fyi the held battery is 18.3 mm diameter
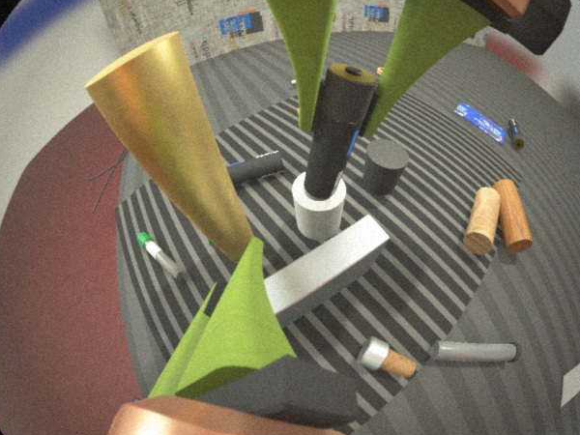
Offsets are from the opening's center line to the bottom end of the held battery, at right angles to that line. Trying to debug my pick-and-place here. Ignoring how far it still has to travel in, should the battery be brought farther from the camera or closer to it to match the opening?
Farther
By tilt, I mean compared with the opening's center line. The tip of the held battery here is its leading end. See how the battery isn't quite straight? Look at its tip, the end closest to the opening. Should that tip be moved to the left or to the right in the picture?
Right
